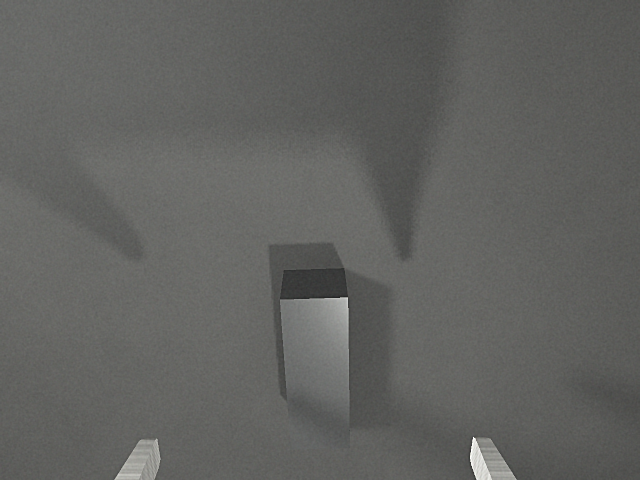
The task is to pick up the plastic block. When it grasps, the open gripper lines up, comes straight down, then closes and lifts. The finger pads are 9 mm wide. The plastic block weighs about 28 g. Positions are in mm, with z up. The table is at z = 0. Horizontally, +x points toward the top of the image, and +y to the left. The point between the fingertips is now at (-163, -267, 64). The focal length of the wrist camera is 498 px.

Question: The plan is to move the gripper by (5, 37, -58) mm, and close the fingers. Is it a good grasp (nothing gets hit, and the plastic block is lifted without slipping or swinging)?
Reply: No

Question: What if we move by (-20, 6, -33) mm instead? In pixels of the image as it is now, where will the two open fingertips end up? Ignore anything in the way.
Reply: (177, 418) and (420, 417)
